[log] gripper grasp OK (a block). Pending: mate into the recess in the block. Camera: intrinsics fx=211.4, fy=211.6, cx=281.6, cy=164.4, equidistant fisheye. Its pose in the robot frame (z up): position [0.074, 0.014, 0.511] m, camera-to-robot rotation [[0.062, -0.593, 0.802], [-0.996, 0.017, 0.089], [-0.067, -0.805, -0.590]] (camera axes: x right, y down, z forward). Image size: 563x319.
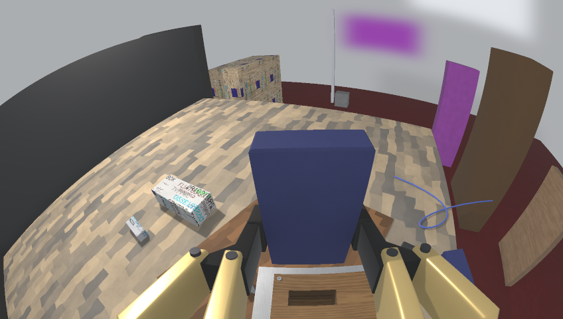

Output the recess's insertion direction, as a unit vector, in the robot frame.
[0.00, 0.00, -1.00]

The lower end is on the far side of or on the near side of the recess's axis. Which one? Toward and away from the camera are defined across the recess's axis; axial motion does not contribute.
Far side

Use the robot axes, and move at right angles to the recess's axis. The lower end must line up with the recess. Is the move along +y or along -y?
-y

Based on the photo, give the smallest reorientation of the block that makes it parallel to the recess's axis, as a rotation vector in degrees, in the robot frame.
[0, 0, 0]

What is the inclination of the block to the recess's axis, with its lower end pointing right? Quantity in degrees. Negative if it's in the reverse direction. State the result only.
0

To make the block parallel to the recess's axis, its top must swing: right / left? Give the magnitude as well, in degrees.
0 degrees

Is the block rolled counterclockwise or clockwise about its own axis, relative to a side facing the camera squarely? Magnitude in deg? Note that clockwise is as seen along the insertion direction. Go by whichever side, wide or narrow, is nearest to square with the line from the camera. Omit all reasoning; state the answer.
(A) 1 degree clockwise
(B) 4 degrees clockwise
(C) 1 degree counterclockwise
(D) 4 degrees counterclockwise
D

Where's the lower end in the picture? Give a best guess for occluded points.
(308, 254)

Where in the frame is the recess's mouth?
(312, 298)

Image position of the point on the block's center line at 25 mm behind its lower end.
(309, 232)

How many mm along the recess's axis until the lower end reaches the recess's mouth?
Can't tell exactly at this size: about 65 to 87 mm. A closer look would help.

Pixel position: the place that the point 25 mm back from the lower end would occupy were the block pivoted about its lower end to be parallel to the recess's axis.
(309, 232)

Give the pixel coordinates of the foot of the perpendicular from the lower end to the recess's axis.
(319, 260)

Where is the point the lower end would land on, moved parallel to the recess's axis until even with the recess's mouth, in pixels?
(305, 293)

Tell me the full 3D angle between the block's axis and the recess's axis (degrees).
0
